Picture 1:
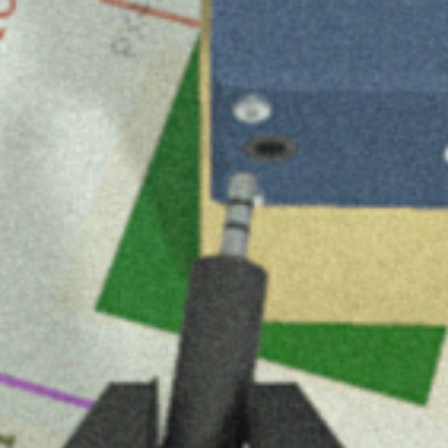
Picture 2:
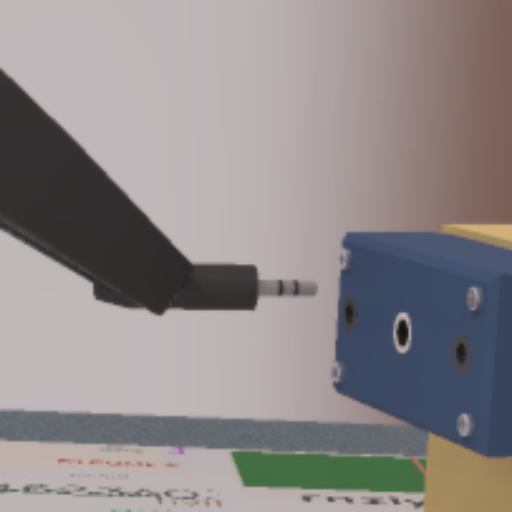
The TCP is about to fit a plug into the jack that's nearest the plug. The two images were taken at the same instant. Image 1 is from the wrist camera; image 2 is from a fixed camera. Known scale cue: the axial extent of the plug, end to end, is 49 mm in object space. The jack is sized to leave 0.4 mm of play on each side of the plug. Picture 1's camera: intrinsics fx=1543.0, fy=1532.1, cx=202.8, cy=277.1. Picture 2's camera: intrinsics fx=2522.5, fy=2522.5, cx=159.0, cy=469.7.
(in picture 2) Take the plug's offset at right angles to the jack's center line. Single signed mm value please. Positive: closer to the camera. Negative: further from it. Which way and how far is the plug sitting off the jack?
-2.7
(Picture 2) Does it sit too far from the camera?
Yes.
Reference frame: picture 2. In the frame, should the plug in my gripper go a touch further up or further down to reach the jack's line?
down
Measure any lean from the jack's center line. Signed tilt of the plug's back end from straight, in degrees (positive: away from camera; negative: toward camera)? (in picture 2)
+7°
